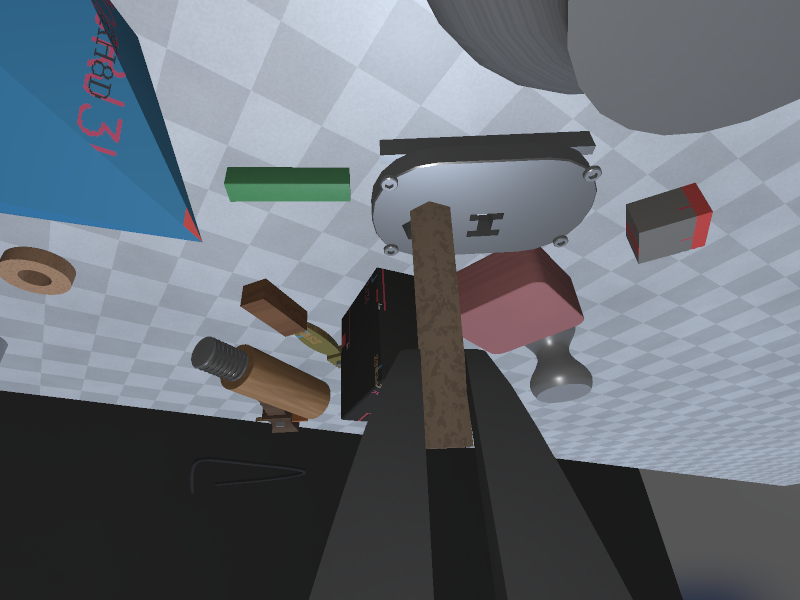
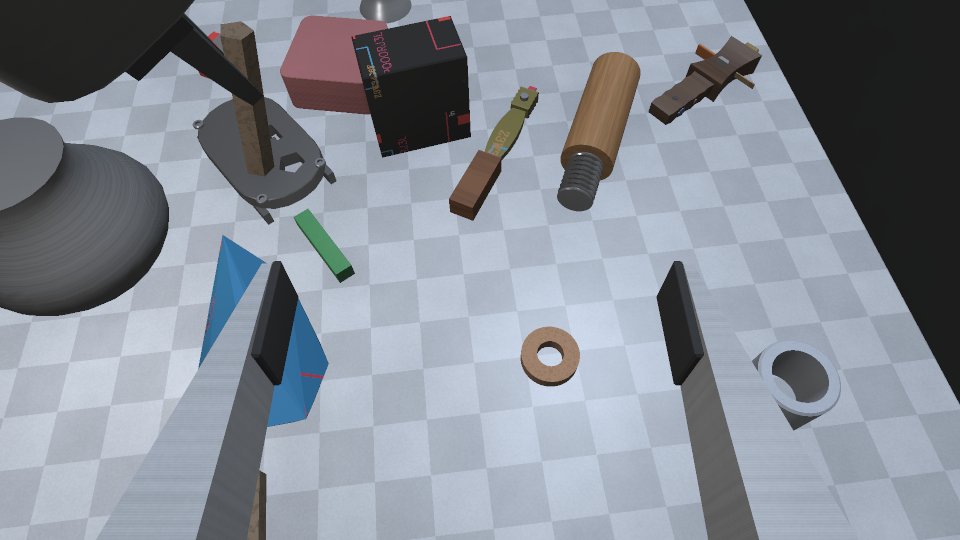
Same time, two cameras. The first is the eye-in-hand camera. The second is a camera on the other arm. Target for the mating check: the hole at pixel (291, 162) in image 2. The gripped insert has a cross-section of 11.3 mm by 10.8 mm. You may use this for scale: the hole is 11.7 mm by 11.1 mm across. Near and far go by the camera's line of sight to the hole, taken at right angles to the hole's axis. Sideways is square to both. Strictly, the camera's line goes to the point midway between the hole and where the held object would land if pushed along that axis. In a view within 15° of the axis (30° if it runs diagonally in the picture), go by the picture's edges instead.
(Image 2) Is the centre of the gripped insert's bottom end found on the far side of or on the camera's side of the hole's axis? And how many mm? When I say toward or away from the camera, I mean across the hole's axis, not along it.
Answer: 0.7 mm to the camera's side

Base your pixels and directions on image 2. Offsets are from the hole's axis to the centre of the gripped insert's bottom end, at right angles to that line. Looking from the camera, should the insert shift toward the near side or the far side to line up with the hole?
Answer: Far side

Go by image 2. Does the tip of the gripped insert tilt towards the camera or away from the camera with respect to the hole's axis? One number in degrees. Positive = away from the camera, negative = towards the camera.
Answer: -2

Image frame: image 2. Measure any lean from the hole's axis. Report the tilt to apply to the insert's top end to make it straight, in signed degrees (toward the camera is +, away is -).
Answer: +2°

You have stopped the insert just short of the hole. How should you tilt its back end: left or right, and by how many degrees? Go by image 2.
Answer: Left, 13°

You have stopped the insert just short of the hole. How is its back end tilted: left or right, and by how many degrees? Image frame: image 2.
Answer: Right, 13°

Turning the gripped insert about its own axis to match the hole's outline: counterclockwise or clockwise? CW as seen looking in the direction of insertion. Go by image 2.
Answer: clockwise

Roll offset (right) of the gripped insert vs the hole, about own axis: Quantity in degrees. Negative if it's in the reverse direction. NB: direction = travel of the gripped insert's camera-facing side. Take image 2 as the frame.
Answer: 7
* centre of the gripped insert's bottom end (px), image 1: (430, 212)
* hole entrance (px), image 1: (420, 228)
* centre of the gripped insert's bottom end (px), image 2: (259, 167)
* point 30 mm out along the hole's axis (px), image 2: (268, 113)
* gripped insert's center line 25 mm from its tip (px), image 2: (251, 120)
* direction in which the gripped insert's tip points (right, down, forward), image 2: [-0.16, 0.60, 0.78]
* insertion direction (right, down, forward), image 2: [0.02, 0.49, 0.87]
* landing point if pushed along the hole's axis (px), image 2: (264, 175)
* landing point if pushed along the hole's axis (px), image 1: (428, 198)

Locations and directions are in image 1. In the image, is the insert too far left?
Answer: No
